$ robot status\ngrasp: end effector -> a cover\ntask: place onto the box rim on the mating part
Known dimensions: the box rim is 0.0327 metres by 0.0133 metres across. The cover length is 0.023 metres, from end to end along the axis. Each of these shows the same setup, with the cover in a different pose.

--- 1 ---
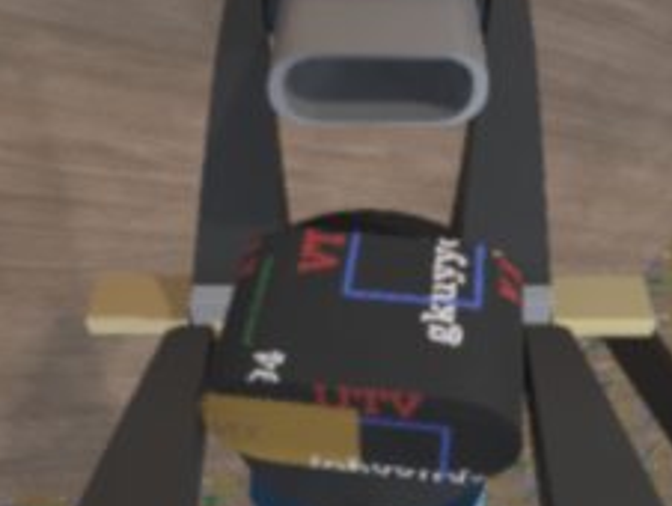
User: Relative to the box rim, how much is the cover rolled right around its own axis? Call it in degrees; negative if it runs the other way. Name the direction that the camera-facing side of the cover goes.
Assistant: -1.7

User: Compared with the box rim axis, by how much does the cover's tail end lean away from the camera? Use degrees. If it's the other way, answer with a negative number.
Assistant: -1.3

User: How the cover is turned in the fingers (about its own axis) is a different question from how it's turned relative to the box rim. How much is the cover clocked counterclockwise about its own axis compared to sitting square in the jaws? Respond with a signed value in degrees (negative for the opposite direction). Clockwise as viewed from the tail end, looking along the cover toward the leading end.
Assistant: 0.7

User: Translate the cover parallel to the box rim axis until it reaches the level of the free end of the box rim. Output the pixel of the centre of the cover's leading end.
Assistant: x=377, y=140

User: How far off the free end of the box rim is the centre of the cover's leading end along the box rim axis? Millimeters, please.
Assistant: 28.8 mm

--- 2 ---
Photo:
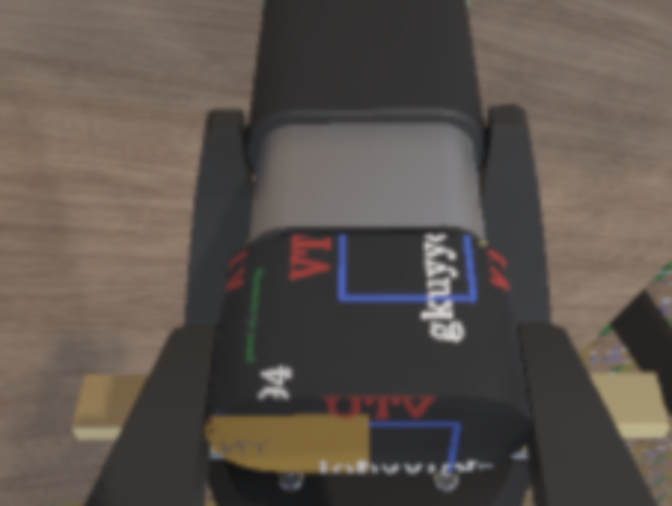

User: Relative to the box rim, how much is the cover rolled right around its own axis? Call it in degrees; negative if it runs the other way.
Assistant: 0.0

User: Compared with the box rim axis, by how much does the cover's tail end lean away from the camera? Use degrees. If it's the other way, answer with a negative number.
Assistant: 0.0

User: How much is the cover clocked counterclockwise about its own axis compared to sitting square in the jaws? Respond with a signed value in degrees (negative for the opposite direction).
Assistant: 0.0

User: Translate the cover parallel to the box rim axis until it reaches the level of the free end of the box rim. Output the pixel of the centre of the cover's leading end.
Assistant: x=366, y=258

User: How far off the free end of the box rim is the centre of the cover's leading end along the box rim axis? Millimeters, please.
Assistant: 3.6 mm

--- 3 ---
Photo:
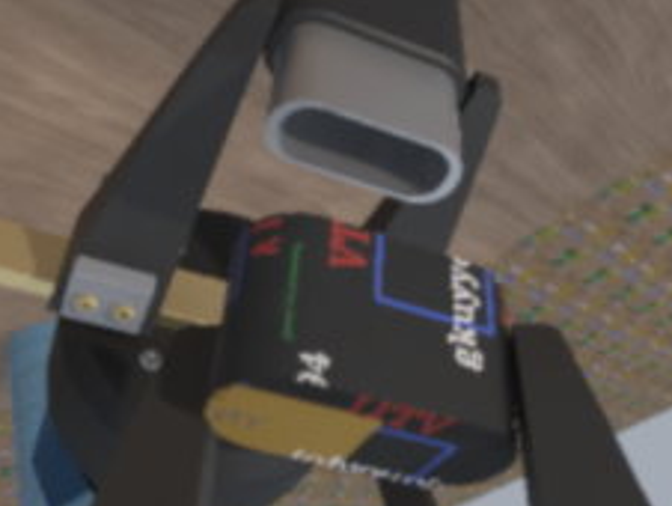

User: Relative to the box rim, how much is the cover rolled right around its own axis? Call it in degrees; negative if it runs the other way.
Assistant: 0.3

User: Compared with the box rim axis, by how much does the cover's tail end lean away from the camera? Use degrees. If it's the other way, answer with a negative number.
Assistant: 2.4

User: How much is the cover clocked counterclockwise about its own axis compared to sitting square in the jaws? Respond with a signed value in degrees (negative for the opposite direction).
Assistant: -24.5

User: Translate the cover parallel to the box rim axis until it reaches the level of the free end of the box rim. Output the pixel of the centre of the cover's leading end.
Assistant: x=373, y=140

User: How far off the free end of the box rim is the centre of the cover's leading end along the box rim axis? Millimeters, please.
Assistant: 27.6 mm

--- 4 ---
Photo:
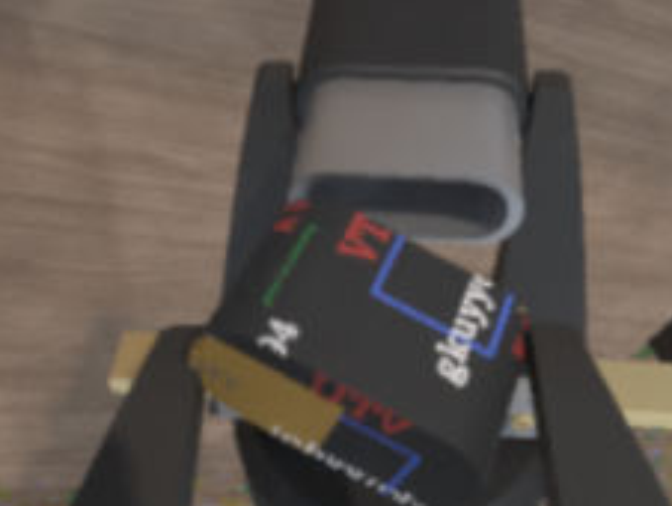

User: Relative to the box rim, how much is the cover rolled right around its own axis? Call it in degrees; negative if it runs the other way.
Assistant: 18.5

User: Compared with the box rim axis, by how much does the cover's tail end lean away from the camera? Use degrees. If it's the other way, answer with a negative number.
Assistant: -2.1

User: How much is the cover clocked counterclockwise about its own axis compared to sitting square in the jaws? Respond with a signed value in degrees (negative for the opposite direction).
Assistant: -19.1

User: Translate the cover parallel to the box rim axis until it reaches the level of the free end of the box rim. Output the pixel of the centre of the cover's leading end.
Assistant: x=403, y=223

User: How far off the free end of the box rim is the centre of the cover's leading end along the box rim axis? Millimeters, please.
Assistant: 11.0 mm

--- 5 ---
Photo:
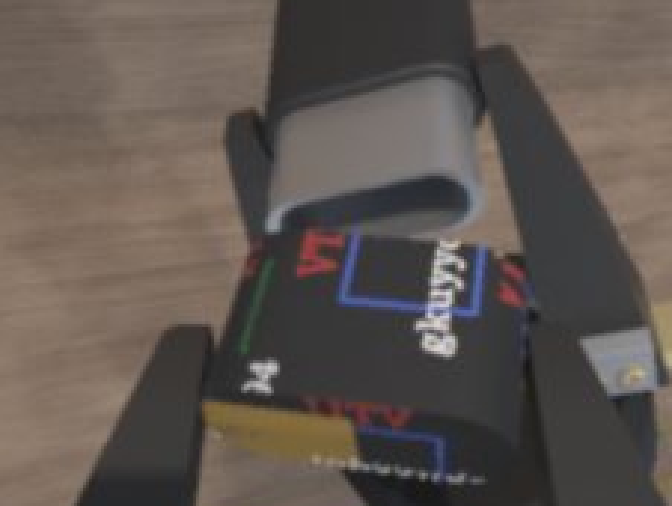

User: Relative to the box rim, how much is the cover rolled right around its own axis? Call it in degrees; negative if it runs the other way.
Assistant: 12.9

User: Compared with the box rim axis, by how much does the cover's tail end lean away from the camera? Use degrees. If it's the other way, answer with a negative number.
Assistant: 3.1

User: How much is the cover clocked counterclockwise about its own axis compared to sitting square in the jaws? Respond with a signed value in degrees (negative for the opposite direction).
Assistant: 4.5

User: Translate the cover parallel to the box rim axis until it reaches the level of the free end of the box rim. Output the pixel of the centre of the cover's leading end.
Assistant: x=383, y=202

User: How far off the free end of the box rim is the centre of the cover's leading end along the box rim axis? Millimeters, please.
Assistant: 13.7 mm

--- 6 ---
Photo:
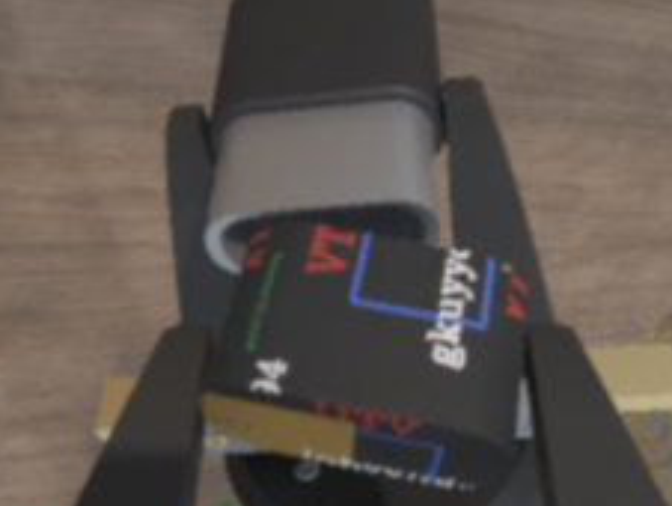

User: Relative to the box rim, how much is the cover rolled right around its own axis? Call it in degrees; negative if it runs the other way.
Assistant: 10.2

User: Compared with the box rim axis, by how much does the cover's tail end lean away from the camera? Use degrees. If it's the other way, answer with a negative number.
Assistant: 5.5

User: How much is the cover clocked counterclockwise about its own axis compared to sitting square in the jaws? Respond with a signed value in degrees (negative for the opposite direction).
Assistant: -3.3

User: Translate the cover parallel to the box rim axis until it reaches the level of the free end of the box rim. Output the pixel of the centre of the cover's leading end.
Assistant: x=385, y=240

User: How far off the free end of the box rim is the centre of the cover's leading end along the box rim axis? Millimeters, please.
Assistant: 6.4 mm

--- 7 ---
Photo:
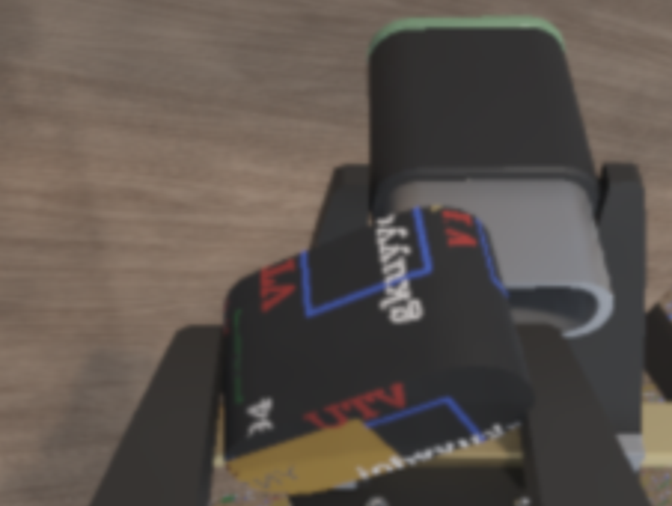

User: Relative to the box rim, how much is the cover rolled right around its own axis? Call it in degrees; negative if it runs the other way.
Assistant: -25.3

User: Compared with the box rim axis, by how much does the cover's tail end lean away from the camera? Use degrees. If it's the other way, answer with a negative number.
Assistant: 0.8

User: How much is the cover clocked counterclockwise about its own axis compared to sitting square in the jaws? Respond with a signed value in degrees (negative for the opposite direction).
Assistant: 25.3

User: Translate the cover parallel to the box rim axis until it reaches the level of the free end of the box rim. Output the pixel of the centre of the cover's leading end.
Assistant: x=355, y=267

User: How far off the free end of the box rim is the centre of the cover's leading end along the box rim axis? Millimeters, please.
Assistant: 2.0 mm

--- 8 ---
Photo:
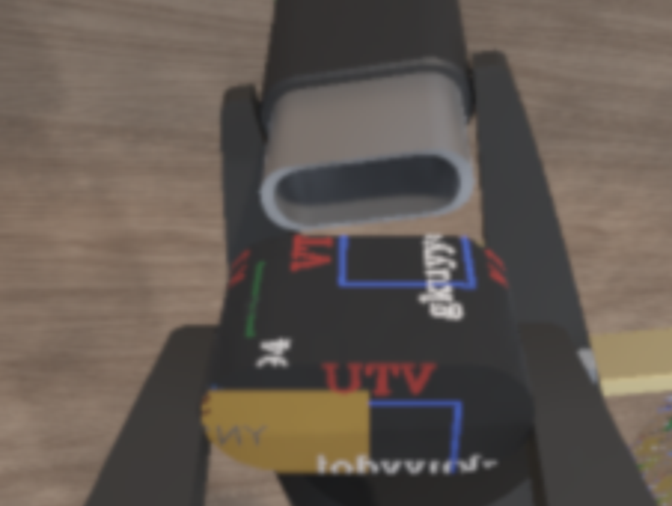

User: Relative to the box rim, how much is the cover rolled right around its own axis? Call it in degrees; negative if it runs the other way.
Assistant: 8.3

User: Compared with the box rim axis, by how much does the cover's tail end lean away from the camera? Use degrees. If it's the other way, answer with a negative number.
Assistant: -7.2

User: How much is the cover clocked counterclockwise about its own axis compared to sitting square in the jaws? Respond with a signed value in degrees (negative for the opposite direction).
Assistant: 0.0

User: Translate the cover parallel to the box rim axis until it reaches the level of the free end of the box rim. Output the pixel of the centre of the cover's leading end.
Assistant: x=366, y=191

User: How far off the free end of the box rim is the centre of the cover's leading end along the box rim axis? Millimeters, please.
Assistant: 20.0 mm
